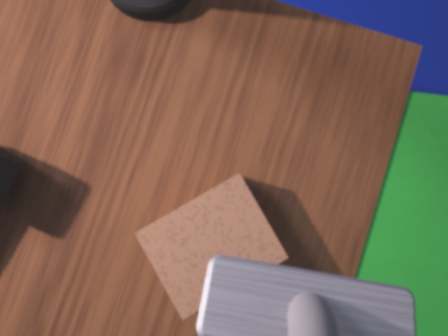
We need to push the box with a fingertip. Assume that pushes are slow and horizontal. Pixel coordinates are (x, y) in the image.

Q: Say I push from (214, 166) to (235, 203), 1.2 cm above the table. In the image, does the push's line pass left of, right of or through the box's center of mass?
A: Right of it

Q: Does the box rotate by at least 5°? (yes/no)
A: yes
